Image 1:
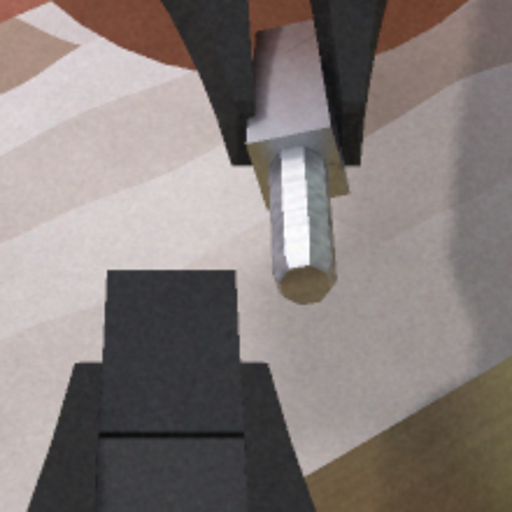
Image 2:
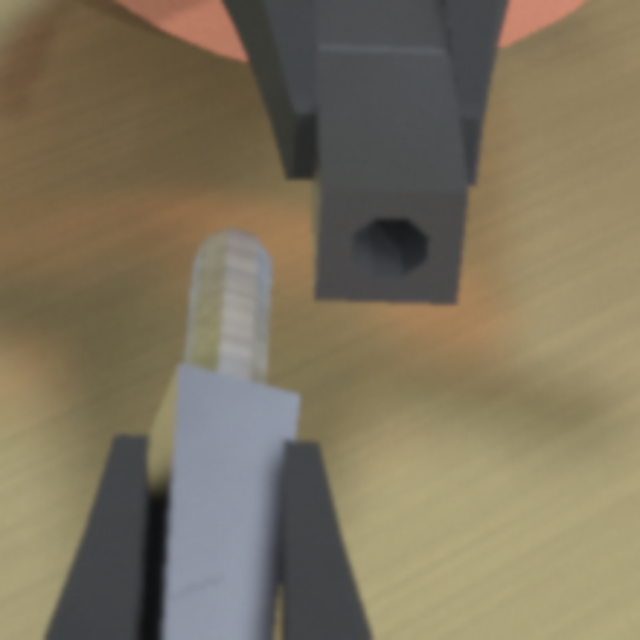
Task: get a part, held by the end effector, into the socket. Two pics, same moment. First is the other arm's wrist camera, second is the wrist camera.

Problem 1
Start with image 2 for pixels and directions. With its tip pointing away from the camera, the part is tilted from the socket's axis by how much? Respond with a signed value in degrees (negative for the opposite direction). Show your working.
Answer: Tip at (233, 250)
30 mm back along its center line: (207, 606)
If it were straight, that would be at (225, 596)
The difference has a component of 10.5 px further from the camera
At about 11.86 px/mm, that's 10.5 / 11.86 = 0.9 mm
Its back end leans asin(0.9 / 30) = 2° that way, so its tip points nearer to the camera
Final answer: -2

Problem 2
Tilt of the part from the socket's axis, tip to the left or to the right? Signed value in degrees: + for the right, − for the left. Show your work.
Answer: Tip at (233, 250)
30 mm back along its center line: (207, 606)
If it were straight, that would be at (225, 596)
The difference has a component of 18.2 px to the left
At about 17.01 px/mm, that's 18.2 / 17.01 = 1.1 mm
Its back end leans asin(1.1 / 30) = 2° that way, so its tip points to the right
Final answer: +2

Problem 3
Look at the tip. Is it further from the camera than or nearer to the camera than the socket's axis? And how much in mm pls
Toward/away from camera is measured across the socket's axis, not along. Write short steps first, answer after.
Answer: Image 2: tip at (233, 250), socket at (390, 247)
Image 1: tip at (305, 285), socket at (171, 317)
Let g be the gap along the axis, d the offset away from image 2's camera, and s the offset to the right in image 2
s ≈ -11.3 mm
In image 2 it looks -0.4 mm out along the axis: 0.66 g + 0.75 d + 0.04 s = -0.4
In image 1 it looks 2.6 mm out along the axis: 0.7 g - 0.71 d + 0.05 s = 2.6
Solving: g = 2.4 mm, d = -2.1 mm
Final answer: 2.1 mm nearer
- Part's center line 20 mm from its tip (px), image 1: (296, 142)
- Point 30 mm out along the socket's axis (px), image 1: (171, 99)
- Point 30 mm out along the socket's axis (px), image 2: (416, 584)
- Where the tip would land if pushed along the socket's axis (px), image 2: (234, 228)
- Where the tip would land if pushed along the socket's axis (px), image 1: (307, 306)
